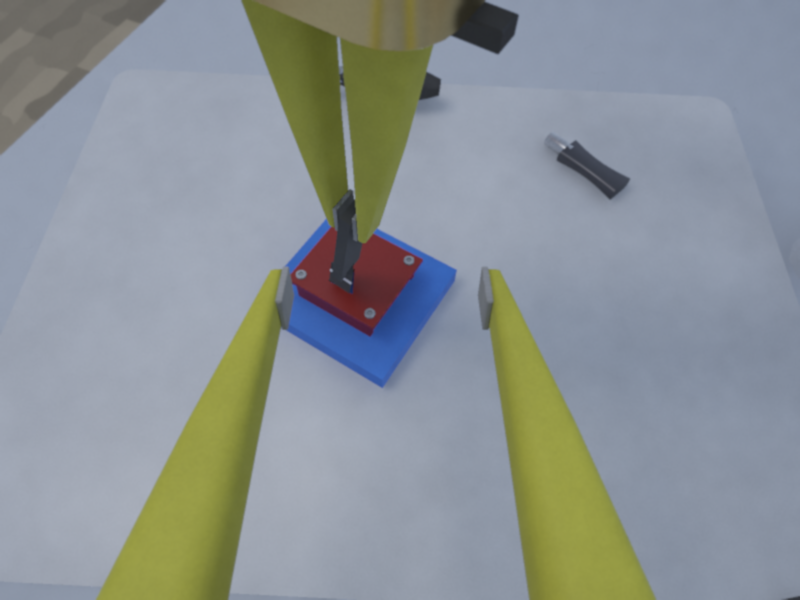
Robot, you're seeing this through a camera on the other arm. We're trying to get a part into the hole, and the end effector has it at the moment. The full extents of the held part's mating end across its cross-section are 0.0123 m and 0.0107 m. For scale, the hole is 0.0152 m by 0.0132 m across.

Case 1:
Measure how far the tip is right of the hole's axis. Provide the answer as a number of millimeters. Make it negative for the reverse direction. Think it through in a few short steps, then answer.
Tip at (343, 282), hole at (345, 281)
Gap along the axis ≈ 1.7 mm
Pushed straight in, it lands at (343, 283)
Its miss has a component of 2.1 px left
Scale that way ≈ 1.97 px/mm
Offset = 2.1 / 1.97 = 1.1 mm
Answer: -1.1

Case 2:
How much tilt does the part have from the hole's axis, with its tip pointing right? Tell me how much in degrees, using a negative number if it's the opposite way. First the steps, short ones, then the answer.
Tip at (343, 282)
50 mm back along its center line: (351, 233)
If it were straight, that would be at (335, 221)
The difference has a component of 14.5 px right
At about 2.35 px/mm, that's 14.5 / 2.35 = 6.2 mm
Its tail end leans asin(6.2 / 50) = 7° that way, so its tip points left
Answer: -7

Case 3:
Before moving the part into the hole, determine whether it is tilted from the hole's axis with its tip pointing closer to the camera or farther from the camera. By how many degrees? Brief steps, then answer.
Tip at (343, 282)
50 mm back along its center line: (351, 233)
If it were straight, that would be at (335, 221)
The difference has a component of 12.8 px closer to the camera
At about 1.89 px/mm, that's 12.8 / 1.89 = 6.8 mm
Its tail end leans asin(6.8 / 50) = 8° that way, so its tip points farther from the camera
Answer: 8° farther

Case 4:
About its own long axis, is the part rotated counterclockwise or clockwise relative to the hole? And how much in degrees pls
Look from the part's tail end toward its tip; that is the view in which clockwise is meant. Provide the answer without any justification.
0°
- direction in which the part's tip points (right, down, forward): [-0.16, 0.38, 0.91]
